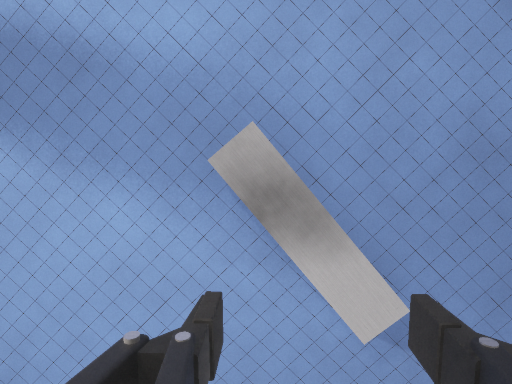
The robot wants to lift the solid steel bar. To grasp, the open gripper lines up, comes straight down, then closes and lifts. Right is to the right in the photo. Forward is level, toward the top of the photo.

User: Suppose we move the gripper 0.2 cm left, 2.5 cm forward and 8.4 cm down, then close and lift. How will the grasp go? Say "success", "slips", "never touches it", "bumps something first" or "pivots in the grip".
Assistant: pivots in the grip

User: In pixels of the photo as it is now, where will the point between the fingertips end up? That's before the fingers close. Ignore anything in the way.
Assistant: [294, 215]

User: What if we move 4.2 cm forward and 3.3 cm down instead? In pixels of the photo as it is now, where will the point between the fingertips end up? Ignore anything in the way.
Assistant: [307, 201]

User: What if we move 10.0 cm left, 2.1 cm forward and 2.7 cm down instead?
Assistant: [99, 246]

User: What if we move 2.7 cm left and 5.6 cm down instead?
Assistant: [253, 267]
